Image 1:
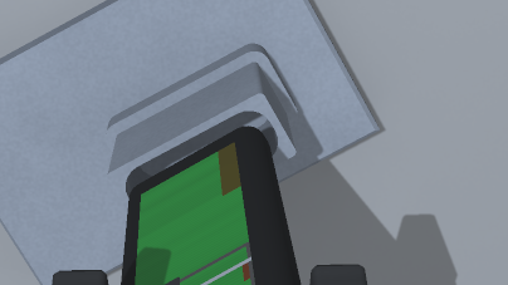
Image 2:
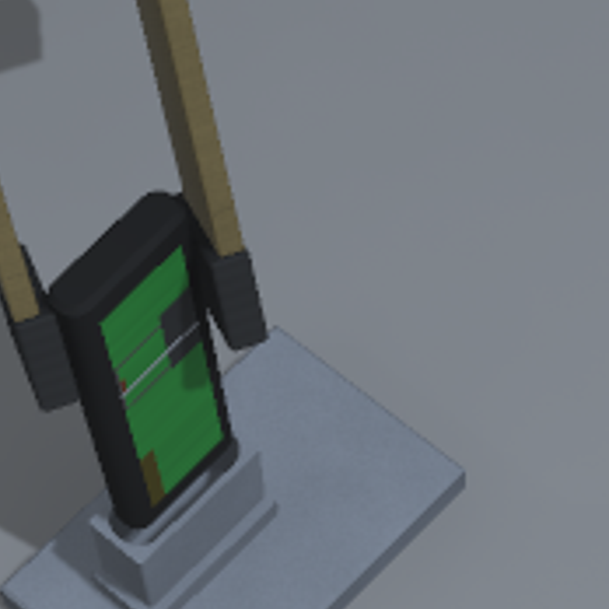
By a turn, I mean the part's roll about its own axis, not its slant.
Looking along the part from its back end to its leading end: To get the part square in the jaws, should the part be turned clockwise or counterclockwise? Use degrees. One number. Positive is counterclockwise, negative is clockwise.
-30
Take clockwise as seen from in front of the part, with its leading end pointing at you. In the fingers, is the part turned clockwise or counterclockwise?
clockwise
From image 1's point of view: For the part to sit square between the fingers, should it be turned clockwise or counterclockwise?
clockwise
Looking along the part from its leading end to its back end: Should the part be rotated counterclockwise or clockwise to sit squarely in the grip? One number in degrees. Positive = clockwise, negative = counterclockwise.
-30
